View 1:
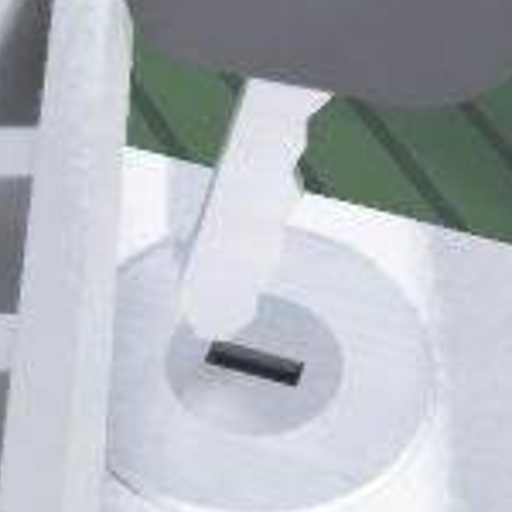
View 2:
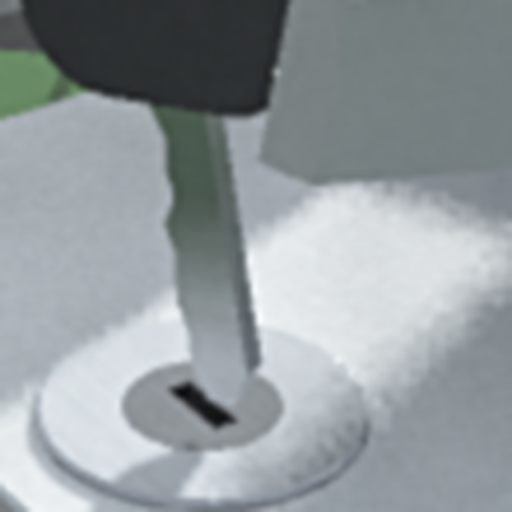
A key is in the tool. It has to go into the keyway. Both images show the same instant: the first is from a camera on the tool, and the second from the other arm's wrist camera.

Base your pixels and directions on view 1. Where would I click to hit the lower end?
(212, 328)
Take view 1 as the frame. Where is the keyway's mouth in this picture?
(254, 363)
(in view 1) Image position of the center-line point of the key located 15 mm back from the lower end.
(265, 177)
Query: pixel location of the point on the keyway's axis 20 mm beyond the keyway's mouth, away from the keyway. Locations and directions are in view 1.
(267, 156)
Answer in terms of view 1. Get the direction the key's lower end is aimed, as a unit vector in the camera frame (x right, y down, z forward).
[-0.26, 0.80, 0.54]
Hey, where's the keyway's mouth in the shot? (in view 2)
(202, 405)
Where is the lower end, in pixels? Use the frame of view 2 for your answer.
(227, 397)
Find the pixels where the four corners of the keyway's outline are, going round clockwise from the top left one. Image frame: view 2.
(165, 389), (189, 380), (239, 421), (215, 430)
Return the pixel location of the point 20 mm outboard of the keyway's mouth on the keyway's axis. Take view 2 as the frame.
(207, 180)
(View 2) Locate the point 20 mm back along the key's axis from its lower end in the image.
(188, 156)
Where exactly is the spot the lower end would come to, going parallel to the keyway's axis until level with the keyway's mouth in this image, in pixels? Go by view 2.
(226, 424)
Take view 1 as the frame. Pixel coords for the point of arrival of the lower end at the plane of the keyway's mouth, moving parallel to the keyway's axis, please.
(210, 352)
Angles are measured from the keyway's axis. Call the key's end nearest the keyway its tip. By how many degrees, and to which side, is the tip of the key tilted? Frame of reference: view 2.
10° to the right
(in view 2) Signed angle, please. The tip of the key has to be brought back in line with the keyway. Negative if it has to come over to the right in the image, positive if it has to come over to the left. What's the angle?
10°
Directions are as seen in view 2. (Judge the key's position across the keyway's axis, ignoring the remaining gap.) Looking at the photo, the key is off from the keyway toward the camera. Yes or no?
Yes
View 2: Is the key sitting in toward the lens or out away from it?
in
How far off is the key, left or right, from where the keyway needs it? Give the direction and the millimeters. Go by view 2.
1.9 mm right
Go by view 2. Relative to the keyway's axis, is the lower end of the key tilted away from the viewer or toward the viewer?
Toward
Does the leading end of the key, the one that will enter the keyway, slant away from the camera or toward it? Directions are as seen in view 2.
toward
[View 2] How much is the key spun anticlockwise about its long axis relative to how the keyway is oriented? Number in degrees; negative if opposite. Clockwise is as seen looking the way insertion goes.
17
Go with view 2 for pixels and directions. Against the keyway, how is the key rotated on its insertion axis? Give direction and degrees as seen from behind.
Anticlockwise 17°
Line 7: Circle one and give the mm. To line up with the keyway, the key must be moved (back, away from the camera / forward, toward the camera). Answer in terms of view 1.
Forward, toward the camera, 0.8 mm
